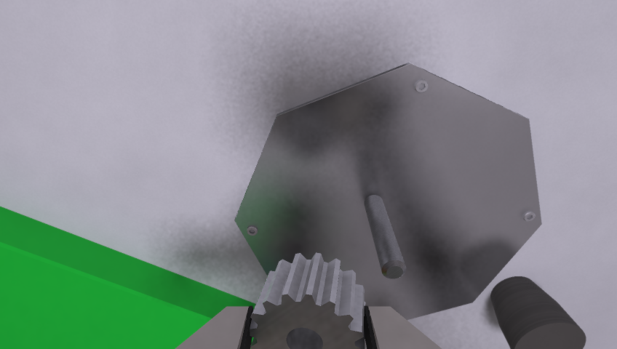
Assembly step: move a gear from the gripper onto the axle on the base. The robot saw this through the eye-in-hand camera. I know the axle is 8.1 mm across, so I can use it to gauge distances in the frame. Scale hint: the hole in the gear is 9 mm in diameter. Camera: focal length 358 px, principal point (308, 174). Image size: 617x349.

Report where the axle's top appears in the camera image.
(394, 272)
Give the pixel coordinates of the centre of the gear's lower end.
(314, 295)
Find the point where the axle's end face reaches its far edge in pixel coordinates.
(395, 278)
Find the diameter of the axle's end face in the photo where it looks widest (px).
17 px
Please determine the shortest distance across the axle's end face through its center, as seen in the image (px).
12 px
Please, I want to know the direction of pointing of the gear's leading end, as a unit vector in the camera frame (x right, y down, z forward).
[0.15, -0.36, 0.92]
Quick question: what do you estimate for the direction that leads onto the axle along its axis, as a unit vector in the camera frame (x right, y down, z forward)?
[0.00, -0.46, 0.89]
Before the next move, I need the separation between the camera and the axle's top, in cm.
12.4 cm
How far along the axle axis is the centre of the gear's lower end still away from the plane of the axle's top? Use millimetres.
14.3 mm
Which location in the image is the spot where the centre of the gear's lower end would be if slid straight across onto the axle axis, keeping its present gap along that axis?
(405, 306)
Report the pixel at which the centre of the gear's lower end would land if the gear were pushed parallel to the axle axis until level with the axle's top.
(313, 261)
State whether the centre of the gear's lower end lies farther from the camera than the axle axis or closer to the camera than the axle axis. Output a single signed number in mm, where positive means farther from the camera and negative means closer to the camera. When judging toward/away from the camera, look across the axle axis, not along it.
-9.3
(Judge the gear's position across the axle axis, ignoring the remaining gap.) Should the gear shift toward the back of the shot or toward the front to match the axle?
Toward the back
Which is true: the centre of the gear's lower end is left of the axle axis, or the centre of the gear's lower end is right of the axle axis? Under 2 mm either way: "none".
Left
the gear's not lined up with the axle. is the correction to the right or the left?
to the right
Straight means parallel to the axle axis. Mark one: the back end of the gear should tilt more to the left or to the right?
right
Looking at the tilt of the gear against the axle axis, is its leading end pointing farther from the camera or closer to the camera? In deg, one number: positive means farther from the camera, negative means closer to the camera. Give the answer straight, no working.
+7
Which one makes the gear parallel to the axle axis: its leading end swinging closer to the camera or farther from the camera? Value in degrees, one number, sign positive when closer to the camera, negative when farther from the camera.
+7
